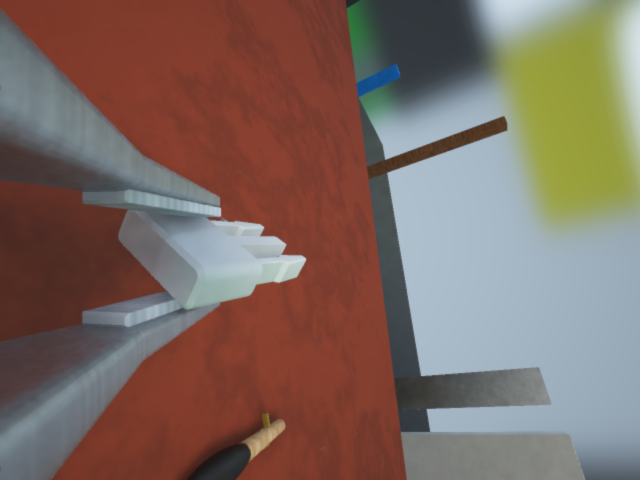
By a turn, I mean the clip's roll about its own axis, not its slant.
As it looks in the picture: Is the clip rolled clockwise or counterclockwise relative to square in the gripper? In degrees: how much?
clockwise, 32°

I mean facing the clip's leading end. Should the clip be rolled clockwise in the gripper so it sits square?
yes

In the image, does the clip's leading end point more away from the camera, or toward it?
away
